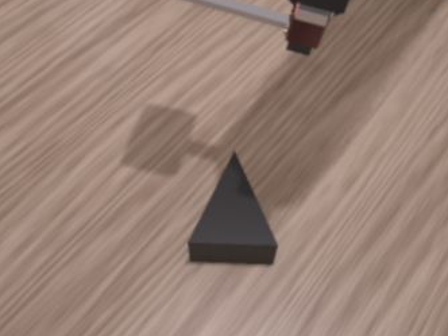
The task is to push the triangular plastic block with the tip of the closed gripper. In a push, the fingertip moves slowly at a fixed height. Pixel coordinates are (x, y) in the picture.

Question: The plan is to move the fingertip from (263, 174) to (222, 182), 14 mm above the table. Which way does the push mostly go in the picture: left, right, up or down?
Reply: left

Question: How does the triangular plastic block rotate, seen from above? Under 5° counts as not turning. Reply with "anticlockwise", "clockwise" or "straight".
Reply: anticlockwise
